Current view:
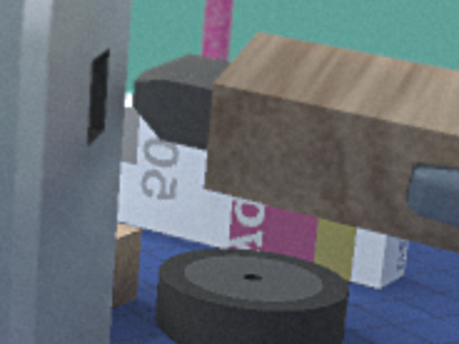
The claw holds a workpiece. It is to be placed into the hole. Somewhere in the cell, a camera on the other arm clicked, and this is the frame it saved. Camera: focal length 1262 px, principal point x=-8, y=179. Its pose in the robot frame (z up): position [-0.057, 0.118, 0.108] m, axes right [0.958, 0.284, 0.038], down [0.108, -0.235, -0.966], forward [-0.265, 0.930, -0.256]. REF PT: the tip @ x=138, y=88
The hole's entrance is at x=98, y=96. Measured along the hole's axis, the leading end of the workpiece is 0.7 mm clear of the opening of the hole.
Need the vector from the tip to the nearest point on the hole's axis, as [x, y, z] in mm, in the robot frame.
[0.0, -29.0, 3.7]

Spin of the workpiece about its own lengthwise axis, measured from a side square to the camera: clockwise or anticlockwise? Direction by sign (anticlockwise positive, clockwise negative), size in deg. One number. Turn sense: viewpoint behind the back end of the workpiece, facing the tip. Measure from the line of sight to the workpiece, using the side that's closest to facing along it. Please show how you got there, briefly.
Across its tip, its midline runs from x=137, y=100 to x=138, y=76
Square to the camera, that would run from x=134, y=101 to x=141, y=75
So it's rolled about 28° anticlockwise
=> +28

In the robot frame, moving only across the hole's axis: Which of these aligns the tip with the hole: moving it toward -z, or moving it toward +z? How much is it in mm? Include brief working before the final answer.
Move toward the bottom of the picture ≈ 1.8 mm, along [0.00, -0.19, -0.98]
Move away from the viewer ≈ -29.2 mm, along [0.00, 0.98, -0.19]
z: 1.8 × -0.98 + -29.2 × -0.19 = 3.8 mm
=> +z, 3.8 mm

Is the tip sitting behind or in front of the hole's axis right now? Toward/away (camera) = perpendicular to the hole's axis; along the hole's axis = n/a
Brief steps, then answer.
Tip at x=138, y=88, hole at x=98, y=96
Gap along the axis ≈ 0.7 mm
Pushed straight in, it lands at x=133, y=88
Its miss has a component of 34.2 px away from the viewer
Scale that way ≈ 1.17 px/mm
Offset = 34.2 / 1.17 = 29.2 mm
=> behind

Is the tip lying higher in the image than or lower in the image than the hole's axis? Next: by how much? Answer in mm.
higher, 1.8 mm

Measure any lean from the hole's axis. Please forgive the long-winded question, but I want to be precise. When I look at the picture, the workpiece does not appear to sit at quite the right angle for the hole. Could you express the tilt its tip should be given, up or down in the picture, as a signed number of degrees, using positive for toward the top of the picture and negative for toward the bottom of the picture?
-7°

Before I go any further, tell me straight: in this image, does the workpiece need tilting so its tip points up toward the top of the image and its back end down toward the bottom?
No

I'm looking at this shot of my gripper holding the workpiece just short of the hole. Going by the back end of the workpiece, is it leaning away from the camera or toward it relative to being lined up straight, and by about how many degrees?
Toward the camera, 10°

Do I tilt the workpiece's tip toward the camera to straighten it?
Yes.

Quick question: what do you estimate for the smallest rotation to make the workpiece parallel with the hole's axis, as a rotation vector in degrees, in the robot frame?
[0, -5, 11]

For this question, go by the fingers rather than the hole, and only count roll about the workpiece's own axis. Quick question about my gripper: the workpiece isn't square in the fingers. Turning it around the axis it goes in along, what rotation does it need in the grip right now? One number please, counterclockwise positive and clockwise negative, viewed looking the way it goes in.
-7°

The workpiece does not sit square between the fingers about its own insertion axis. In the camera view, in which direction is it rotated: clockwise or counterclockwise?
Counterclockwise

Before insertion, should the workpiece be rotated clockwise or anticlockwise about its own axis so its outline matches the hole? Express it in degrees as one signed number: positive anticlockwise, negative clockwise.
-15
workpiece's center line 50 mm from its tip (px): x=456, y=159
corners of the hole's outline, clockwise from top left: x=91, y=60, x=109, y=47, x=104, y=130, x=86, y=148
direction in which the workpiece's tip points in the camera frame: [-0.88, -0.24, 0.41]
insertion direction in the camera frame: [-0.96, -0.11, 0.26]
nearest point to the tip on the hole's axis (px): x=103, y=97
